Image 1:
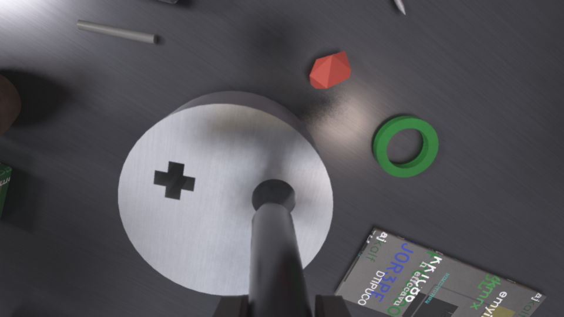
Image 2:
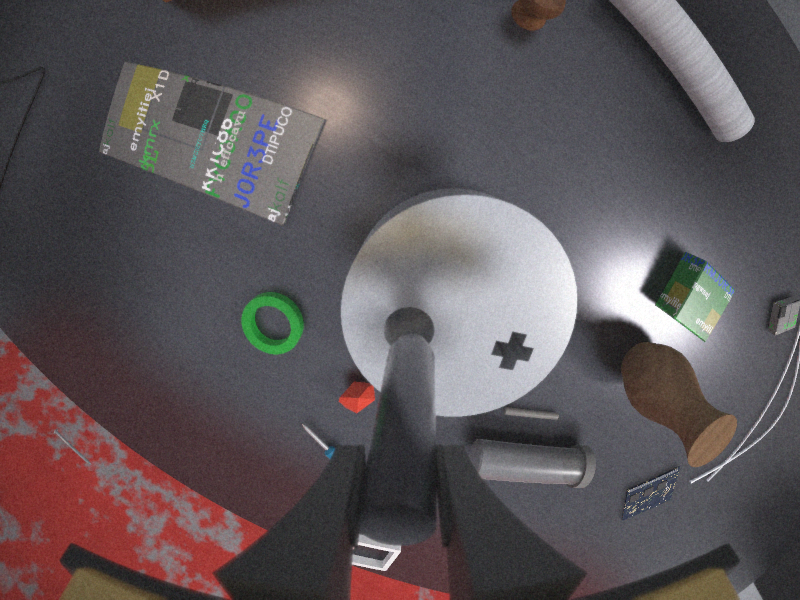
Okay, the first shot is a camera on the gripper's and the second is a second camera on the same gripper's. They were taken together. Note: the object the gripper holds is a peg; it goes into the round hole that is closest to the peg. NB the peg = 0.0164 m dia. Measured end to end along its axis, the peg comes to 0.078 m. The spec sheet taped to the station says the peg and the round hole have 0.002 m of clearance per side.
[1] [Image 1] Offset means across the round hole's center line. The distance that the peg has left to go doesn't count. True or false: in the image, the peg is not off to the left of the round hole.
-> False
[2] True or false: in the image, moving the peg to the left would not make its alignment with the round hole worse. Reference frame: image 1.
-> False
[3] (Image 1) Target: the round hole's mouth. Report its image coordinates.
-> [274, 199]
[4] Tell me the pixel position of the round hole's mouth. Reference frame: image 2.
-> [409, 330]
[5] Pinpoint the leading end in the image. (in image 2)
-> [411, 344]
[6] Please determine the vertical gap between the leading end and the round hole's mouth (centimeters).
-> 1.15 cm
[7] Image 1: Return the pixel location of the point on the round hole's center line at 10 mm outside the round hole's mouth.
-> [274, 210]
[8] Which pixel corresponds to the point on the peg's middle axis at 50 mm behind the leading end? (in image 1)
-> [278, 294]
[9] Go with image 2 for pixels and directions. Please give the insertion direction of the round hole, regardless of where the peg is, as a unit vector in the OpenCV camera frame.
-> [0.02, -0.36, 0.93]
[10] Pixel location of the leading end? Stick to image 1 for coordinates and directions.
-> [271, 211]
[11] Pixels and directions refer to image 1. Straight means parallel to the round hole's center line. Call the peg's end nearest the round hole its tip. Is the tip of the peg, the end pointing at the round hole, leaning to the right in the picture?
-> No
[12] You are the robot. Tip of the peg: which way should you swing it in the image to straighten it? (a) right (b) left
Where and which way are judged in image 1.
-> a
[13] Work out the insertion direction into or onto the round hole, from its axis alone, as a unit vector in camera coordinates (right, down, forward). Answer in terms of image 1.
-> [-0.02, -0.33, 0.94]
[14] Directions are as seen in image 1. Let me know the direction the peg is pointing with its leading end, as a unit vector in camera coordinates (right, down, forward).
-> [-0.07, -0.31, 0.95]
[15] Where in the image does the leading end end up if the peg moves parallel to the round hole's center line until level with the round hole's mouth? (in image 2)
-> [411, 330]
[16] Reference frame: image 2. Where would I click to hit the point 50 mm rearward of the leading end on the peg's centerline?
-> [404, 437]
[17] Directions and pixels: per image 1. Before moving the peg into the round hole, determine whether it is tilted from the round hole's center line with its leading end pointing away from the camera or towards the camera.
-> away
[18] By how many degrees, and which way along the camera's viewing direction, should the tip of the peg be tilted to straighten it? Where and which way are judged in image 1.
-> 2° toward the camera
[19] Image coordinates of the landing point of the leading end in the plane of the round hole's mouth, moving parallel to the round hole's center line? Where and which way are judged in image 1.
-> [271, 199]
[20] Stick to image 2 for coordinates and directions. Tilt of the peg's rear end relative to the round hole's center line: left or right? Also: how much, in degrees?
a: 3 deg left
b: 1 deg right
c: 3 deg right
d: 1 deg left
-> a
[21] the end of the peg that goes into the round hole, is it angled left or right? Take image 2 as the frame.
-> right
